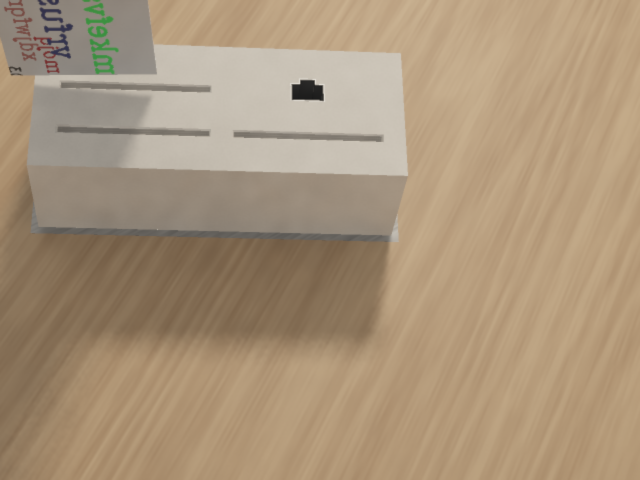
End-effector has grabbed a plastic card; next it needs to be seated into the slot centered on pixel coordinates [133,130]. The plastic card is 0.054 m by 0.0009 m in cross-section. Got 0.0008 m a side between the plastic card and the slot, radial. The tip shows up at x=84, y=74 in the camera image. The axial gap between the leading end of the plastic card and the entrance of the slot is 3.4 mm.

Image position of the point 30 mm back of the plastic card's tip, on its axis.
x=73, y=23
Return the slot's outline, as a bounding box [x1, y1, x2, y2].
[56, 125, 209, 135]
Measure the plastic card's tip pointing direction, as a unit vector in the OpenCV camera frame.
[-0.03, 0.49, 0.87]
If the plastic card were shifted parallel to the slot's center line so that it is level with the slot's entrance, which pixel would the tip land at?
x=84, y=79
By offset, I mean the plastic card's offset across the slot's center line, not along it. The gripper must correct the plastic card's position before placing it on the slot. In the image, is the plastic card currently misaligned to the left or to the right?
To the left
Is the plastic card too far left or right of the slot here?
left
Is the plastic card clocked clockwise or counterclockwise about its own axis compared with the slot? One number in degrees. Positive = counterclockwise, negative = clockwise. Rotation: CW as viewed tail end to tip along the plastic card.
0
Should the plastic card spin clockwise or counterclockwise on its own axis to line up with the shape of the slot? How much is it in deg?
0°
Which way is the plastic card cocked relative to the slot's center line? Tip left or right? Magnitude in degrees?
Right, 3°
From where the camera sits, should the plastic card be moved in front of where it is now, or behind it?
in front
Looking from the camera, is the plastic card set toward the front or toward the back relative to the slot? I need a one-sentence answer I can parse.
It is set toward the back.
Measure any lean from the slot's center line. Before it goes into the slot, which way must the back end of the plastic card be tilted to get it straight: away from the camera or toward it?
The back end must be tilted 2° toward the camera.
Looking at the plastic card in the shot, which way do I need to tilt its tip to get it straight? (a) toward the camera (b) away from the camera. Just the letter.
b
